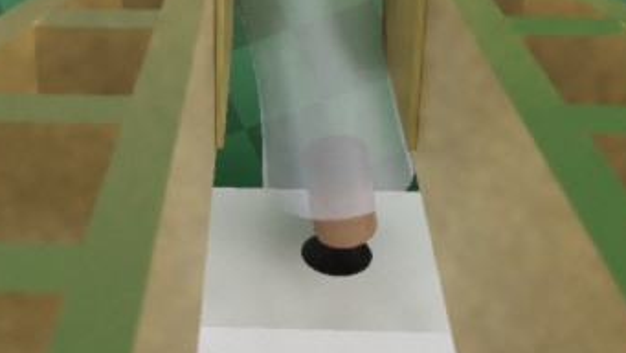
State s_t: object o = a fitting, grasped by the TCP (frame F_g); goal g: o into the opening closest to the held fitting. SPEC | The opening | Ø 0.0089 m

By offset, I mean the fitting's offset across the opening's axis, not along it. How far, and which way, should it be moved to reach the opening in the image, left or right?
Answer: 1.0 mm left

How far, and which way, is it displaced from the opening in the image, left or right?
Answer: 1.0 mm right

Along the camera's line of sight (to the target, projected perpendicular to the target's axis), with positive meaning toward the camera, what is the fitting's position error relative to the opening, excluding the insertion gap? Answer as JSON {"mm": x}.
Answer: {"mm": -0.8}

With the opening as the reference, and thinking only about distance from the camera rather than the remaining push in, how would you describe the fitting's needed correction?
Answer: Closer to the camera

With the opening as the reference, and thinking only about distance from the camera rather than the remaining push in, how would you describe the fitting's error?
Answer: Further from the camera than the target

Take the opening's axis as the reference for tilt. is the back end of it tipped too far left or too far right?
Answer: left
